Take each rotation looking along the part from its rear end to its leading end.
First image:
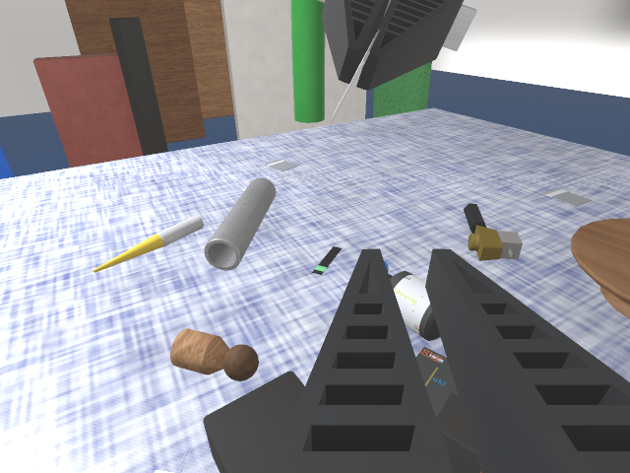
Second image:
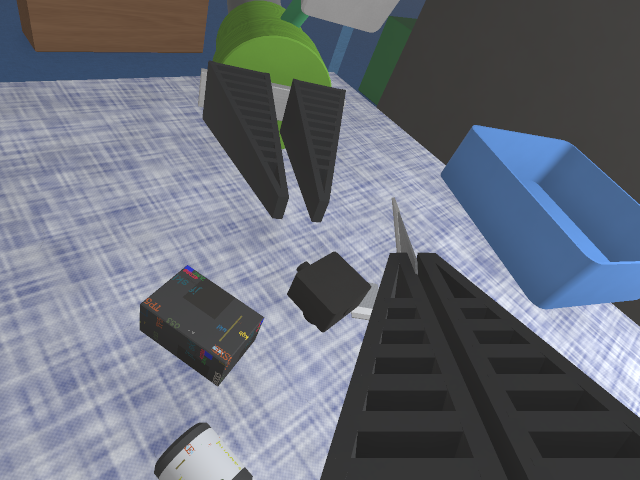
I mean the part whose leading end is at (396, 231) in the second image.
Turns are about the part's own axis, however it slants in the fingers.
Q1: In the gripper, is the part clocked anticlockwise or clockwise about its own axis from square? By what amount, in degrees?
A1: anticlockwise, 10°
